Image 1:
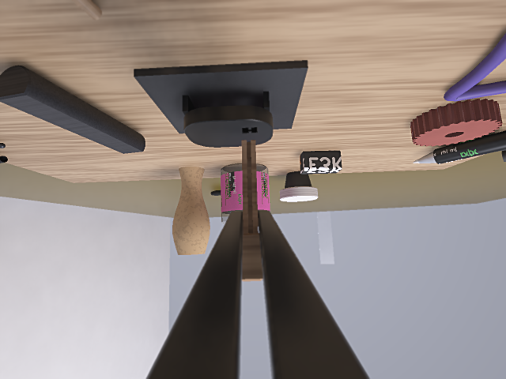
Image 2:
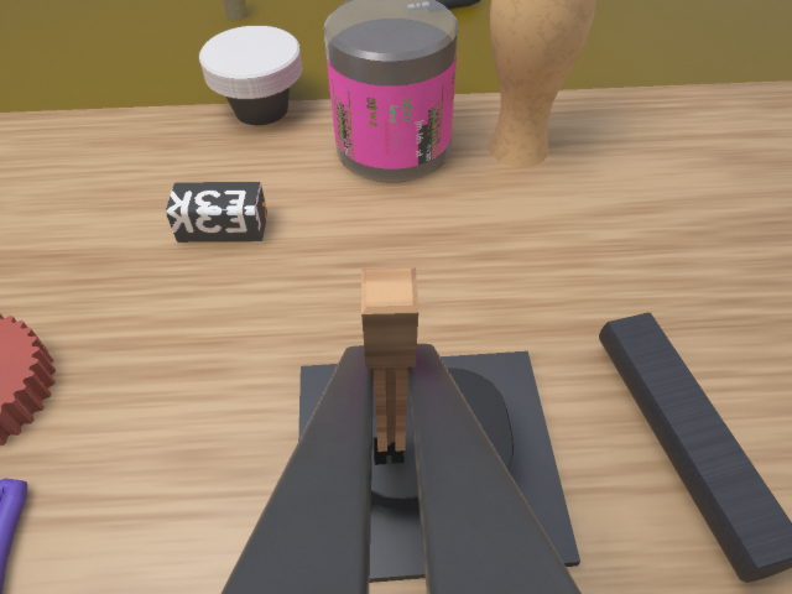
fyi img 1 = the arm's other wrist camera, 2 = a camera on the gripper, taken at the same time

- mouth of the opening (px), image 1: (249, 130)
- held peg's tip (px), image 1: (248, 142)
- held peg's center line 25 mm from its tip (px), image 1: (249, 186)
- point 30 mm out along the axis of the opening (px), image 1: (251, 184)
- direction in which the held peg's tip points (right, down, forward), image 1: [-0.03, -0.97, 0.25]
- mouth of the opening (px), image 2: (388, 449)
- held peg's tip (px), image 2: (391, 438)
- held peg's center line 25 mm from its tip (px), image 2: (390, 399)
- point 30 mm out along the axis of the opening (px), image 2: (386, 395)
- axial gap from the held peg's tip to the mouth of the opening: 6.8 mm
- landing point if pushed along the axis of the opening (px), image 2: (391, 449)
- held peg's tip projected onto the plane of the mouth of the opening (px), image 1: (248, 130)

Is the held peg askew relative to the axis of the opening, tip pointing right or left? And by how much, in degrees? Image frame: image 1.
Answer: right, 1°

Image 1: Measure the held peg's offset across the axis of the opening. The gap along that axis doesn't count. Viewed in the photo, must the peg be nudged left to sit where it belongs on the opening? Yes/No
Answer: No

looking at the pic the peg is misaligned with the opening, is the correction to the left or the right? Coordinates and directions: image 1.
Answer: to the right

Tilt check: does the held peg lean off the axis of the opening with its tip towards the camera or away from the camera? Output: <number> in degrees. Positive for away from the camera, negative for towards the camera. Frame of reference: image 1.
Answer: 5
